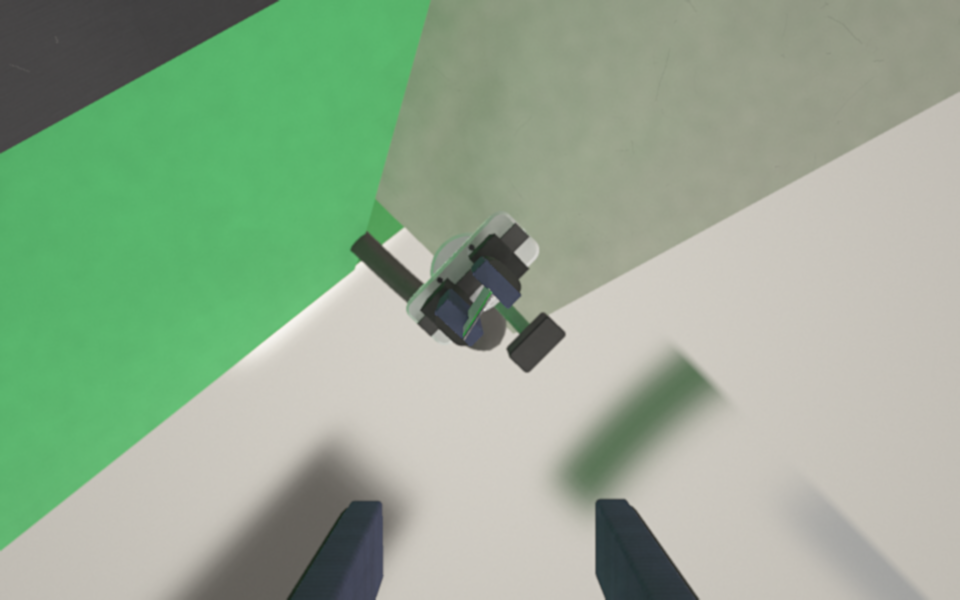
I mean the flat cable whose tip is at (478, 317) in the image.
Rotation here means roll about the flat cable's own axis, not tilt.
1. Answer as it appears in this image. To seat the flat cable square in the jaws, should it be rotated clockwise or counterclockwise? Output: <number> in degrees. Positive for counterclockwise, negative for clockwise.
-12.1
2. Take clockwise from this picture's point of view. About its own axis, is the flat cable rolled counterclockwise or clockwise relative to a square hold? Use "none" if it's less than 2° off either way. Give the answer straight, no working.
counterclockwise
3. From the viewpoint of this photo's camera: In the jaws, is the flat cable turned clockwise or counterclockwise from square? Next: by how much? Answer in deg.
12.1° counterclockwise
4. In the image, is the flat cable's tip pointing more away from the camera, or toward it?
toward
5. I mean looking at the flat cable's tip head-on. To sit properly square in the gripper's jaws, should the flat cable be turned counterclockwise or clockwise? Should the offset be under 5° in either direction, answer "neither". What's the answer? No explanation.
clockwise
